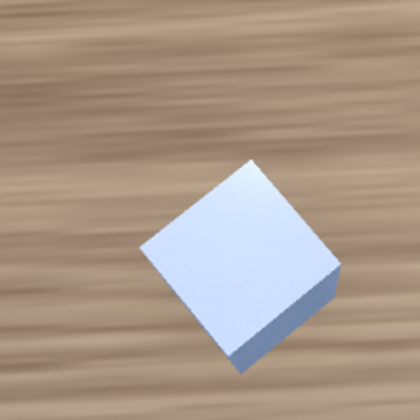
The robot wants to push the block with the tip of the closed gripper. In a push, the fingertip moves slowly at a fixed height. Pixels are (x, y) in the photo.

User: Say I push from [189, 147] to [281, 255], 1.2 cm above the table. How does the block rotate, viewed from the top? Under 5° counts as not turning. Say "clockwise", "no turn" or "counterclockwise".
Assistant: clockwise
